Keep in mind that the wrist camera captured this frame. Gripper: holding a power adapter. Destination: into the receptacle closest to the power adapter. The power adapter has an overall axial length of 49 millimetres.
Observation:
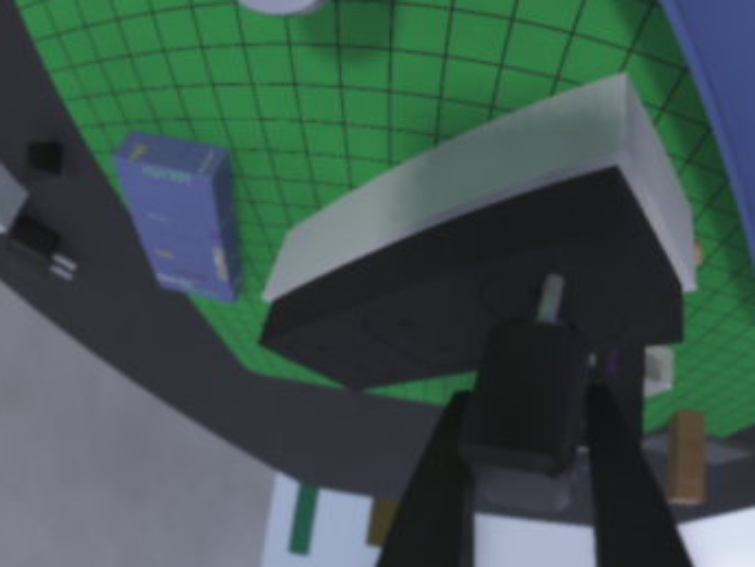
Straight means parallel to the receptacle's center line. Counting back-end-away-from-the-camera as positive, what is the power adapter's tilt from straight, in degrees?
-5 degrees

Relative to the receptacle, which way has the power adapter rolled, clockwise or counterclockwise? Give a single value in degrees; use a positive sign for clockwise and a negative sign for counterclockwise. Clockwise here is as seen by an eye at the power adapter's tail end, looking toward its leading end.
26

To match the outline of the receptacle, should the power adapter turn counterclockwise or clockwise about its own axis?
counterclockwise

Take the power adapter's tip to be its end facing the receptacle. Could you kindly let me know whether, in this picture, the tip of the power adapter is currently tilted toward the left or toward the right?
The tip is tilted toward the right.

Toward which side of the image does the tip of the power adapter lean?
Right

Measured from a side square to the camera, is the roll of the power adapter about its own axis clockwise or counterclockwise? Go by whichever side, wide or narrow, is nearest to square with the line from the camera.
counterclockwise

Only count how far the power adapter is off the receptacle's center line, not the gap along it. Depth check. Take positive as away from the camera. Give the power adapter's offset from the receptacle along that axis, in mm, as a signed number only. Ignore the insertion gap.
-8.6

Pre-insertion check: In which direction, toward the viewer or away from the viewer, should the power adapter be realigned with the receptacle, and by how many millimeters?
Away from the viewer, 8.6 mm
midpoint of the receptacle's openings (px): (554, 311)
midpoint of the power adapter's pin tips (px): (556, 302)
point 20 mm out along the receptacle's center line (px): (546, 379)
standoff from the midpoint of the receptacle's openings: 2.4 mm
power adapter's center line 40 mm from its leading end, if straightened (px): (539, 458)
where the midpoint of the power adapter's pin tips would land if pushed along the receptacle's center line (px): (557, 294)
